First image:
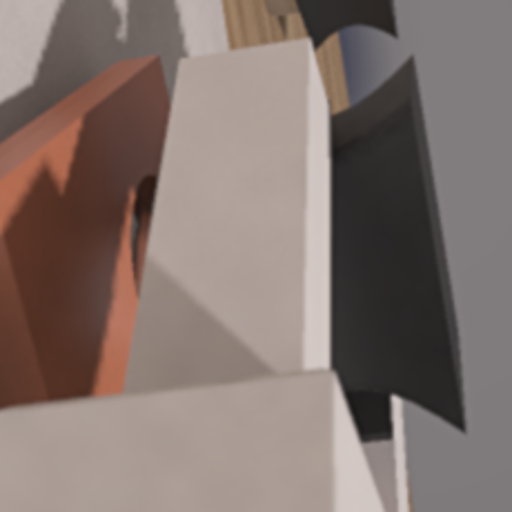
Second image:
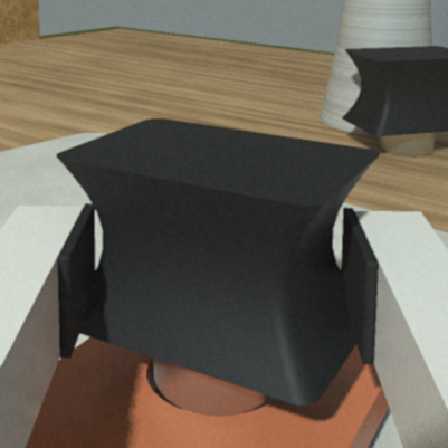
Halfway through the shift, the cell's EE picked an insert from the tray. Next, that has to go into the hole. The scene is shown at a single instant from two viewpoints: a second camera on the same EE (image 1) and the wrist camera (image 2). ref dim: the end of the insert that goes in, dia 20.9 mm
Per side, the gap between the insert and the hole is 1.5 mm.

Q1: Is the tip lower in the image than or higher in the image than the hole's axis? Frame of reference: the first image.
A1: Lower
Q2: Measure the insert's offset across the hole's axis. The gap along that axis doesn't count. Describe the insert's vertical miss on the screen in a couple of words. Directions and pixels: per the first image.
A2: Too far down
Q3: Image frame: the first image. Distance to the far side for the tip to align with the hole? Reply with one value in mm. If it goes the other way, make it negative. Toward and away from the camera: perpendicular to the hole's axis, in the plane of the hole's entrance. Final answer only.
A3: 2
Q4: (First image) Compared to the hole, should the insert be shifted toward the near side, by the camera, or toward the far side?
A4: Toward the far side, 2 mm.
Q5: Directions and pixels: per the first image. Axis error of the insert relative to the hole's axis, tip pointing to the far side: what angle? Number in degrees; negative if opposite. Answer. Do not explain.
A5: 0
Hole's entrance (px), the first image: (161, 259)
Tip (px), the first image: (160, 272)
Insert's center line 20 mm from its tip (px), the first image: (303, 252)
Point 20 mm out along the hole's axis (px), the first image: (302, 240)
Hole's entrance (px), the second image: (217, 370)
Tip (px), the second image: (217, 377)
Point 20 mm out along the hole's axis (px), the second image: (218, 258)
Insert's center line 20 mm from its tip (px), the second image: (218, 263)
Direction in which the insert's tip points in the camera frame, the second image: [-0.01, 0.99, 0.15]
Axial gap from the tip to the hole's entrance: 0 mm
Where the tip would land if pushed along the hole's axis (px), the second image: (217, 378)
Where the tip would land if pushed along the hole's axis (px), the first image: (159, 272)
